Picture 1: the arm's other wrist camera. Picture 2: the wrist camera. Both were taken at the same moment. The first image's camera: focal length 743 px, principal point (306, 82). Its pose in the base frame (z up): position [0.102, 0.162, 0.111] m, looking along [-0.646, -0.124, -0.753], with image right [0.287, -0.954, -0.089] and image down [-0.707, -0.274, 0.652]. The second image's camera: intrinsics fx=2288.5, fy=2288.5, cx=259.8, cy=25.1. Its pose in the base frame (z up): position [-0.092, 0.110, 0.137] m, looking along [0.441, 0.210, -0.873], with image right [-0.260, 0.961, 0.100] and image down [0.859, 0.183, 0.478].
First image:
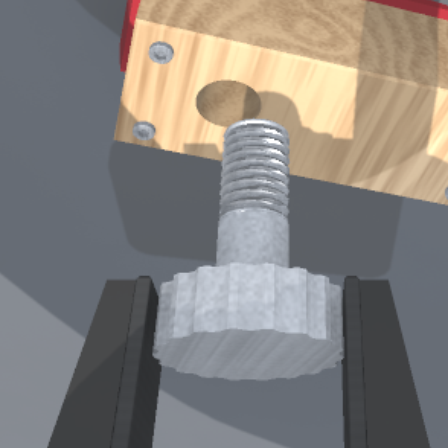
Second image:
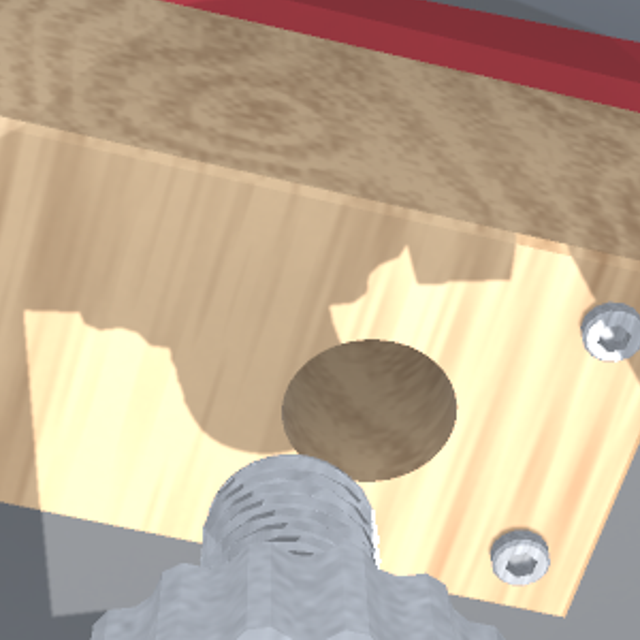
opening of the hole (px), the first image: (228, 104)
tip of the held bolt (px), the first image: (256, 134)
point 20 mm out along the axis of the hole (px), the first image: (219, 185)
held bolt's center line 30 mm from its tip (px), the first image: (251, 299)
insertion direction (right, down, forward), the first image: [0.00, -0.67, 0.74]
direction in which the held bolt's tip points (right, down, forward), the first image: [-0.01, -0.82, 0.57]
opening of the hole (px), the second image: (369, 411)
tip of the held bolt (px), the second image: (289, 529)
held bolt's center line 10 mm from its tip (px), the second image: (290, 601)
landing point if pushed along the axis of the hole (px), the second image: (286, 438)
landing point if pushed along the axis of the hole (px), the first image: (259, 96)

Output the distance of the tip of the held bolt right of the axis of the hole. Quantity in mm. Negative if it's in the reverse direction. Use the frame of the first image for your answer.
5.7

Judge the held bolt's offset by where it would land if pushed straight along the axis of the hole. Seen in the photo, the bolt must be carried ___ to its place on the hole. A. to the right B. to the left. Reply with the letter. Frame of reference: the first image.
B

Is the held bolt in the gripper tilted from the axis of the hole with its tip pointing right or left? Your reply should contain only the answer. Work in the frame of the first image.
left

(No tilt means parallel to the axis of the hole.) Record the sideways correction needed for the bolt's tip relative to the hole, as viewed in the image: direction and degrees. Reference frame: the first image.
Right, 2°

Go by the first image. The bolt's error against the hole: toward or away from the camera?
Toward

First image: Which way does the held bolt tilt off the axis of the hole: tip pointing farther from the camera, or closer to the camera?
closer

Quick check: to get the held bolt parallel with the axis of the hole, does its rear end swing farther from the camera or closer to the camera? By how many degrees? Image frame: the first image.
closer, 13°
